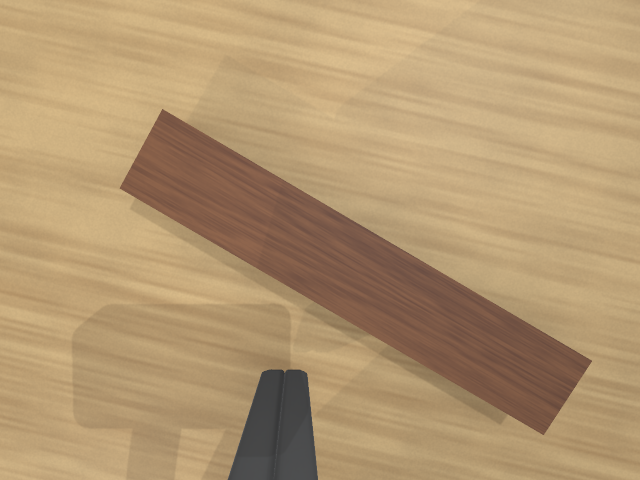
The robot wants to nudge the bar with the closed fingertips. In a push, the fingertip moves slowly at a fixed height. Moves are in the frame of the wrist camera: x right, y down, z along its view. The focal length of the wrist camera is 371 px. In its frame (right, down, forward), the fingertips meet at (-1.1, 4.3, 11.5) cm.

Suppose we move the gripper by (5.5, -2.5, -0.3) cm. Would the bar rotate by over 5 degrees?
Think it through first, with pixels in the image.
The push goes from (285, 378) to (466, 299).
In the image, it goes mostly right.
The center of mass is at (353, 270).
The push's line passes below the center of mass.
Pushing right, below the center of mass, turns it counterclockwise.
Answer: Yes

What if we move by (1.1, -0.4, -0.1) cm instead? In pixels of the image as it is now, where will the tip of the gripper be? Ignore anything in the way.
(321, 365)
